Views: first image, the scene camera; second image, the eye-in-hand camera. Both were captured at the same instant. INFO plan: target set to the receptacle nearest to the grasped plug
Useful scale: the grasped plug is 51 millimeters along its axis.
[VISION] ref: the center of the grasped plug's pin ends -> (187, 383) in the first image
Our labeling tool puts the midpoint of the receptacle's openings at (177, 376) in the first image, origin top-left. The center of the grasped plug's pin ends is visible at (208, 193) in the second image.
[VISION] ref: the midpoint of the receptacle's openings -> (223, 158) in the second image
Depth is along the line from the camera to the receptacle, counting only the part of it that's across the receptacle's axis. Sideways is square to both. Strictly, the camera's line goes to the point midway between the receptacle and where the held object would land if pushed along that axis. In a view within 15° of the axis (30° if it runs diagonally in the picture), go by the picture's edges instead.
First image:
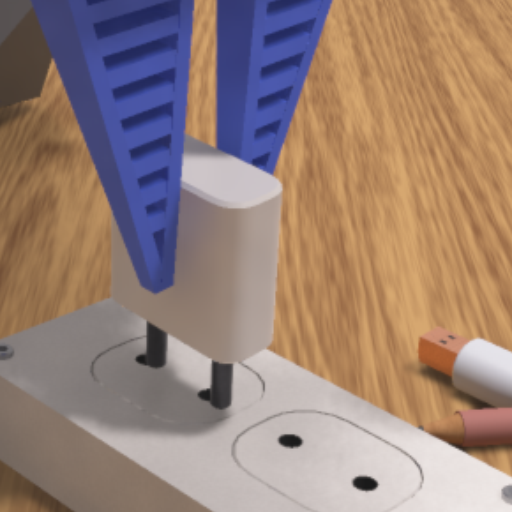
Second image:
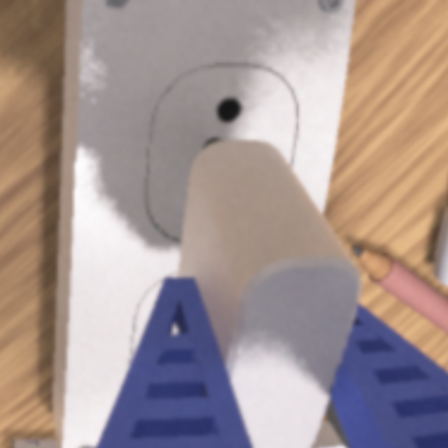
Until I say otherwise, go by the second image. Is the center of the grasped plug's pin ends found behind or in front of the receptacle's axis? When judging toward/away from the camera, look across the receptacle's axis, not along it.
Behind
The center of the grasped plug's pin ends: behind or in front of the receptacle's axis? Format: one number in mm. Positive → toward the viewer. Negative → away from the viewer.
-2.7
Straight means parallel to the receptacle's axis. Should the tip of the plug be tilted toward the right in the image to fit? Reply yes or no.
no
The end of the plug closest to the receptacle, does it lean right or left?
It leans right.
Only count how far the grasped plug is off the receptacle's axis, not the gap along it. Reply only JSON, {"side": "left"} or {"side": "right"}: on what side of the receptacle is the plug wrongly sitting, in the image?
{"side": "left"}
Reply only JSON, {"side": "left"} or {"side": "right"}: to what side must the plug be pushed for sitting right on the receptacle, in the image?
{"side": "right"}
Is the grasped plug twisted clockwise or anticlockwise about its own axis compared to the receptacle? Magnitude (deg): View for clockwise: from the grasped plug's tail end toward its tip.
0°
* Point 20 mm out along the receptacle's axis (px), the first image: (183, 291)
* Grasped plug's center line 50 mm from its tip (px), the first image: (195, 167)
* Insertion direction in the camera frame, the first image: [-0.09, 0.95, 0.31]
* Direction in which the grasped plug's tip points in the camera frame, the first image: [-0.06, 0.91, 0.40]
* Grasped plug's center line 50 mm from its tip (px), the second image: (281, 374)
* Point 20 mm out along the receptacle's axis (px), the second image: (261, 206)
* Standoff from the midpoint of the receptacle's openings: 2.3 mm
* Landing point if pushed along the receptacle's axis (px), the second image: (204, 188)
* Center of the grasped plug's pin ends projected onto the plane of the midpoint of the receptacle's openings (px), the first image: (187, 393)
